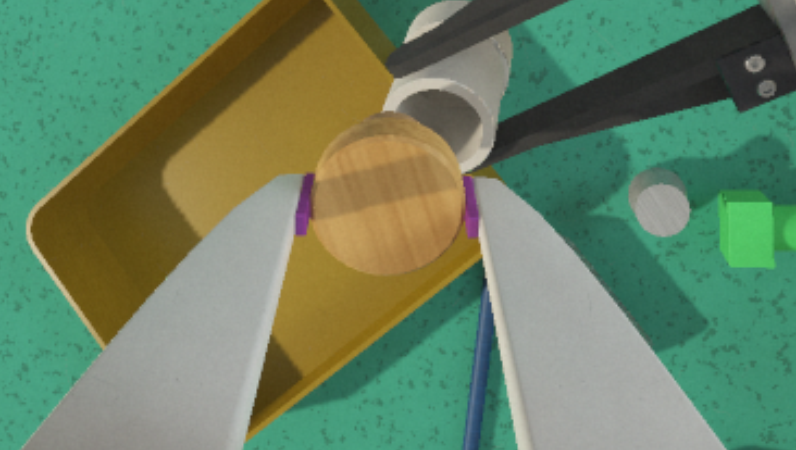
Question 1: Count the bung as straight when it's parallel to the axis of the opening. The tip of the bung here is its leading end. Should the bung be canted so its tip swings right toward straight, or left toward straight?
Right
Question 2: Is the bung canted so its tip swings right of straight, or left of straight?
Left
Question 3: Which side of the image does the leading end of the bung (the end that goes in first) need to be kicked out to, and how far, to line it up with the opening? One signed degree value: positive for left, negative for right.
-8°
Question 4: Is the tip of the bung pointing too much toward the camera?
No
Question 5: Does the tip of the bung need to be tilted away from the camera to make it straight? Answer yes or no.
no
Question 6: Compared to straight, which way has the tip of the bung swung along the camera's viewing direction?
Away from the camera
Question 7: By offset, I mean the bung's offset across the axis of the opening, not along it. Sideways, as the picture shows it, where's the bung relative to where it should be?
Too far left
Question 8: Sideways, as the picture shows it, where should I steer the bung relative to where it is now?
Further right
